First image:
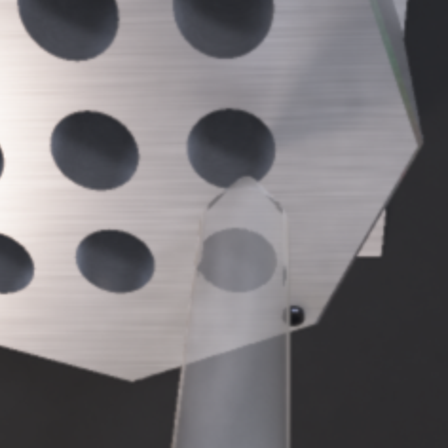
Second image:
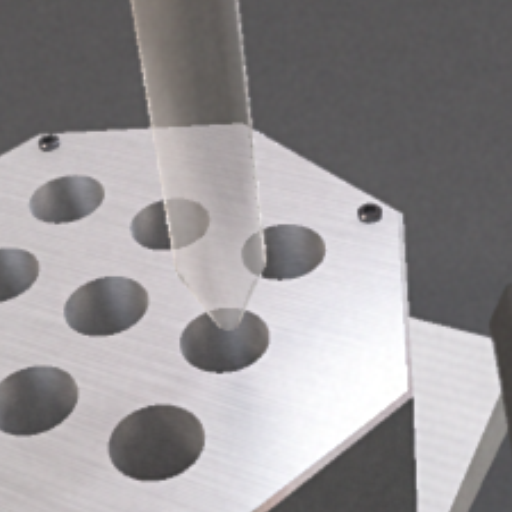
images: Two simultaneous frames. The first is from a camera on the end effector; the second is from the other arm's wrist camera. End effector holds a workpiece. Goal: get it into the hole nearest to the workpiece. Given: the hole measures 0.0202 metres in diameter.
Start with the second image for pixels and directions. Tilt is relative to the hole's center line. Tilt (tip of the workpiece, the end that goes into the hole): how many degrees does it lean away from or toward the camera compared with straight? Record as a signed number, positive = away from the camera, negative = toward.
-2°
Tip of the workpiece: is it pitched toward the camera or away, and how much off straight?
Toward, 2°
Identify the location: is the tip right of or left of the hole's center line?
Right
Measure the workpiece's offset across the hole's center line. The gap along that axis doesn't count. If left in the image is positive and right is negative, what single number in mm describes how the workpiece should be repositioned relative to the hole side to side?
+1 mm
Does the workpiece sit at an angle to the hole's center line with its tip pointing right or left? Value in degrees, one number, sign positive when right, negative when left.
-1
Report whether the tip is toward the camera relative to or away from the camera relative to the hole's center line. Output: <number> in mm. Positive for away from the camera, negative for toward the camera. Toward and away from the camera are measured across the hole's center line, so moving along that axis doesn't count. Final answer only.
-5
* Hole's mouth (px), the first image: (231, 150)
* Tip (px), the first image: (246, 185)
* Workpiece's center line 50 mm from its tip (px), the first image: (238, 332)
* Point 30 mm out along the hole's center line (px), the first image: (225, 230)
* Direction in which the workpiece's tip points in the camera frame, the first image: [0.02, -0.73, 0.68]
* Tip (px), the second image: (228, 322)
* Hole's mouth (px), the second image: (224, 339)
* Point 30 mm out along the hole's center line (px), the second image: (207, 237)
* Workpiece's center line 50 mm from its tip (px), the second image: (202, 128)
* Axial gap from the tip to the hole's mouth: 9 mm
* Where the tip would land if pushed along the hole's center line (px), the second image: (233, 353)
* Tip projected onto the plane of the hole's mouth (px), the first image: (248, 162)
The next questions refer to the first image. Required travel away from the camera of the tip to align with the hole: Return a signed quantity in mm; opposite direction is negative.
-3
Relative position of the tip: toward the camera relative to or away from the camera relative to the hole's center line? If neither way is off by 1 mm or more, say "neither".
Away
